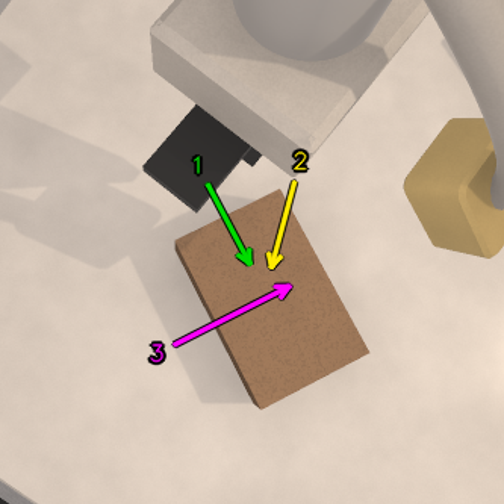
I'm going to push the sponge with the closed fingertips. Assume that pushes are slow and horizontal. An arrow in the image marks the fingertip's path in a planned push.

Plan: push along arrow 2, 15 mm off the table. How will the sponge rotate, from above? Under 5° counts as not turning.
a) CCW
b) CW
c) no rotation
a
